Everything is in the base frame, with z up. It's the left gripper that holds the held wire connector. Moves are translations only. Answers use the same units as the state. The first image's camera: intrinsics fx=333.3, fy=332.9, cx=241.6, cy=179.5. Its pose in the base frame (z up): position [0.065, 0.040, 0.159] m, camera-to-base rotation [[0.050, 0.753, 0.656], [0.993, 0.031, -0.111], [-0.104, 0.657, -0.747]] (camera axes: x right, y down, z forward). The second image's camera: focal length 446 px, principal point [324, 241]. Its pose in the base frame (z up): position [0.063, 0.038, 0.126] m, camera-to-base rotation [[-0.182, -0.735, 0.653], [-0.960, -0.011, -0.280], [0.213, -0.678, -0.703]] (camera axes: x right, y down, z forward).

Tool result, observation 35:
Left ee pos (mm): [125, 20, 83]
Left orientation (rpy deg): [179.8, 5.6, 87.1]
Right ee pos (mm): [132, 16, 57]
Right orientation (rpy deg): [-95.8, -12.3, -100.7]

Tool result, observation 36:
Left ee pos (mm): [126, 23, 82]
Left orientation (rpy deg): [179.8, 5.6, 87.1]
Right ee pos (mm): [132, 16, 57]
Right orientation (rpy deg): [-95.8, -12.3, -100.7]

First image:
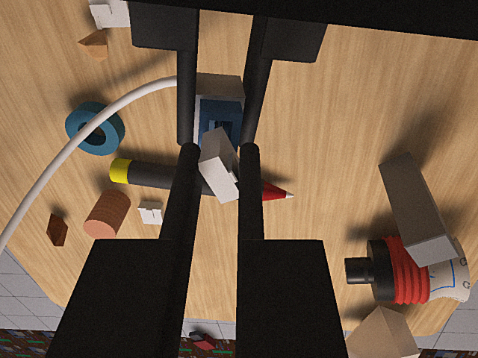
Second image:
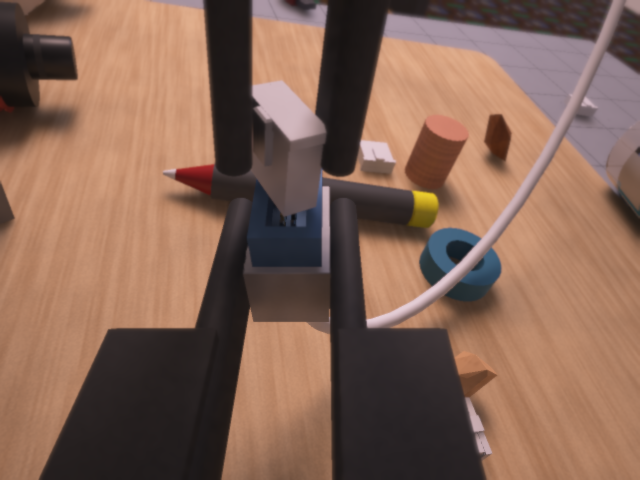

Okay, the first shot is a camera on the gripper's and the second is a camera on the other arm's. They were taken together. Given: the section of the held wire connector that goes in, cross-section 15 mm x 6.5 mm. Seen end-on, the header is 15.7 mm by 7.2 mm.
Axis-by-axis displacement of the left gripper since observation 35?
[1, 3, -1]
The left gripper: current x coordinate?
126
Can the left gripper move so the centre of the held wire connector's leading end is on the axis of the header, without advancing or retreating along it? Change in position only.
[-2, -1, 0]
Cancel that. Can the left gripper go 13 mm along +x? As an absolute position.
[139, 23, 82]
